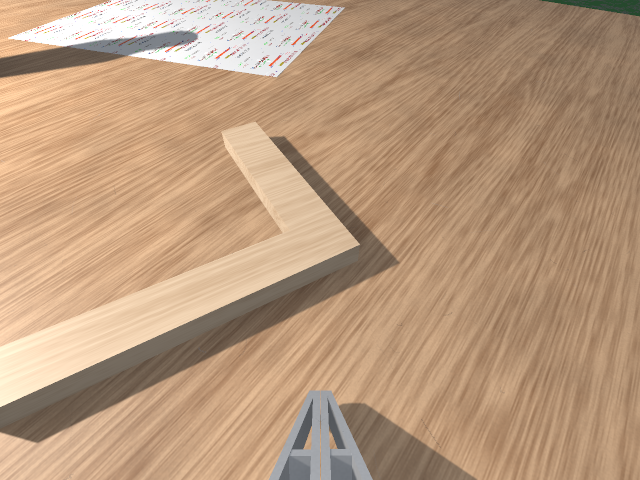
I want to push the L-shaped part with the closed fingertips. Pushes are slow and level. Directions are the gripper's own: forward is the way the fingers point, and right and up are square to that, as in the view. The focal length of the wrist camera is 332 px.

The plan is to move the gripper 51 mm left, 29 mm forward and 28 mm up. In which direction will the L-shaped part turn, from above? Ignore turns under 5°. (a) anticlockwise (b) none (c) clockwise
c

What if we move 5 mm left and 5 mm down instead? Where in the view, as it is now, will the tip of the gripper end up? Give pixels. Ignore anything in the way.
(305, 417)

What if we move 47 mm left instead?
(172, 402)

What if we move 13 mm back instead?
(320, 428)
